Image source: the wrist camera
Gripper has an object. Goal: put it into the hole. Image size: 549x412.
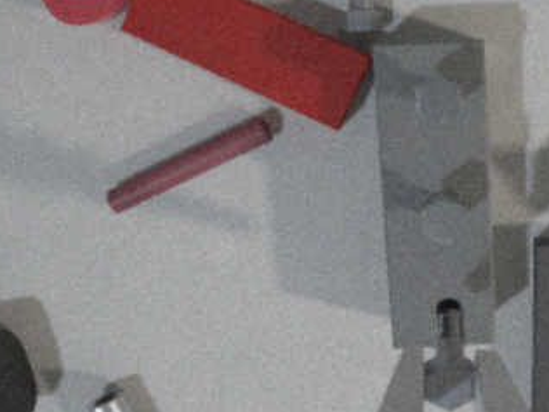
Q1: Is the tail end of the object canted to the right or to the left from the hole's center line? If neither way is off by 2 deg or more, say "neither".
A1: Left
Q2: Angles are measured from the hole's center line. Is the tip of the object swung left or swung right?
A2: It's swung right.
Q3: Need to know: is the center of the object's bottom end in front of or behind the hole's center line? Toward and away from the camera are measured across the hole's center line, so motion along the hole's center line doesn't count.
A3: In front
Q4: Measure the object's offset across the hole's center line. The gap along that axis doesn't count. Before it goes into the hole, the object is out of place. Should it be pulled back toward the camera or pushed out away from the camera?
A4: Pushed out
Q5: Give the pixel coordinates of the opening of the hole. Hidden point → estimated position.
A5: (448, 311)
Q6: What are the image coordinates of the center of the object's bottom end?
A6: (451, 321)
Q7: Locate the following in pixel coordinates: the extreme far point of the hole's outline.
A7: (449, 323)
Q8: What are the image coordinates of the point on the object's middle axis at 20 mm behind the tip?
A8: (449, 359)
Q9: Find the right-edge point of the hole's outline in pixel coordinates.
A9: (461, 310)
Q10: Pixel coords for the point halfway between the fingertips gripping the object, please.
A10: (448, 369)
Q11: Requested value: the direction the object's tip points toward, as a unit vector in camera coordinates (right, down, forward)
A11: [0.04, -0.20, 0.98]
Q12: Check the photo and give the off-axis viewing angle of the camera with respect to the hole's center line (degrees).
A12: 22
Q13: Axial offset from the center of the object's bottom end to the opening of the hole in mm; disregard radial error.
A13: 11.7 mm
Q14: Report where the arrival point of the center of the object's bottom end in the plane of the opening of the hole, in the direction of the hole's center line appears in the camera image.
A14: (449, 302)
